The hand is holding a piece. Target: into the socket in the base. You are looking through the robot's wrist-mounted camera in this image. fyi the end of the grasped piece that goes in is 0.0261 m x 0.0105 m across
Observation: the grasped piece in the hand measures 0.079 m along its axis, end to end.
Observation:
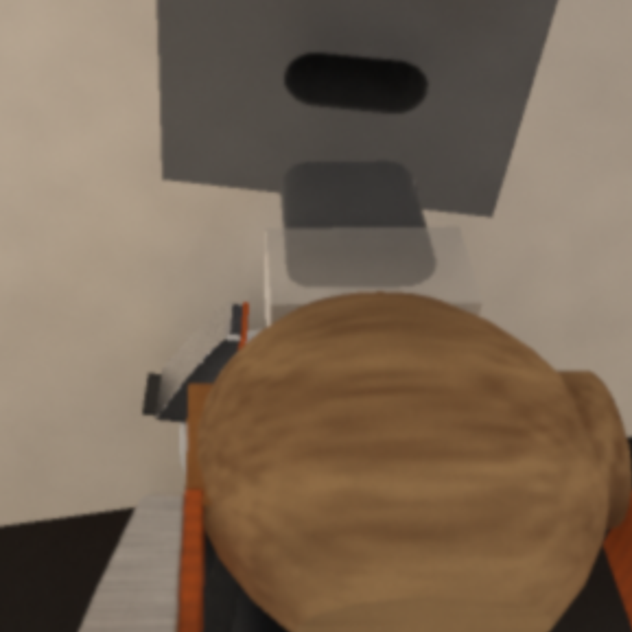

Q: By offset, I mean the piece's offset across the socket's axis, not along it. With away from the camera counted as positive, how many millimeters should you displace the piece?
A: -12.1 mm
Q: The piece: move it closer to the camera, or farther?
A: Closer
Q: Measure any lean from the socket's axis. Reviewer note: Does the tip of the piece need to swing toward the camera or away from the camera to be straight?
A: The tip needs to swing 2° away from the camera.
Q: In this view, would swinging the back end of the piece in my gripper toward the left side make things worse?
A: No
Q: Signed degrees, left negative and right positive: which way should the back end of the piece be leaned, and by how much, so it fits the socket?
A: -8°
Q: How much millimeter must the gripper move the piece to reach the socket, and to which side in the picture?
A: 1.0 mm to the right
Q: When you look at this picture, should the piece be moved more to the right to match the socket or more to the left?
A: right
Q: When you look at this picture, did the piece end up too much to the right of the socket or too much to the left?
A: left
